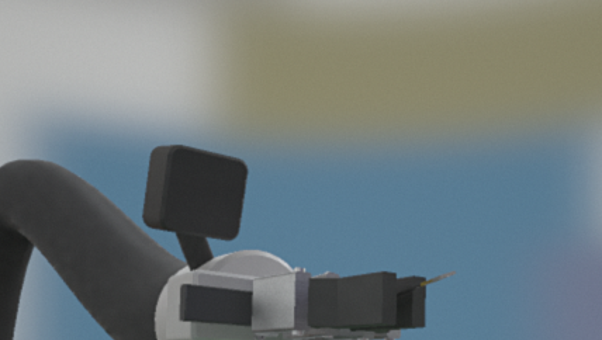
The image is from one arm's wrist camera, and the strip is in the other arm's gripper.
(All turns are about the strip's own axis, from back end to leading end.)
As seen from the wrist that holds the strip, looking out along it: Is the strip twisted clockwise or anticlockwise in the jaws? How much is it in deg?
18.6 degrees clockwise
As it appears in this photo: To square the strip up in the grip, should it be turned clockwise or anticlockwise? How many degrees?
18.6 degrees clockwise
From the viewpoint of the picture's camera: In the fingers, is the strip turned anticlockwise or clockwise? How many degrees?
18.6 degrees anticlockwise
